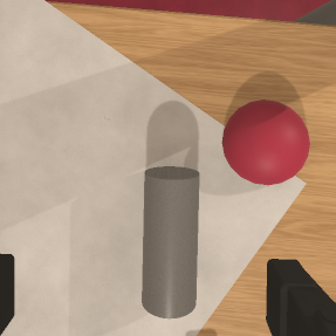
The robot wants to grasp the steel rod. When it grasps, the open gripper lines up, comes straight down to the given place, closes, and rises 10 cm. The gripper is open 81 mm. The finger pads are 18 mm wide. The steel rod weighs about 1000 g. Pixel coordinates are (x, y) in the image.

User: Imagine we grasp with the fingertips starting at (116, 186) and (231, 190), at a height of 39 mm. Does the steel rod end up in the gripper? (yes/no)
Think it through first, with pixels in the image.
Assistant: Way in: clear.
The fingers overlap it by 2 mm from their tips.
They meet a corner or a slope.
That's too steep for friction to hold.
Answer: no
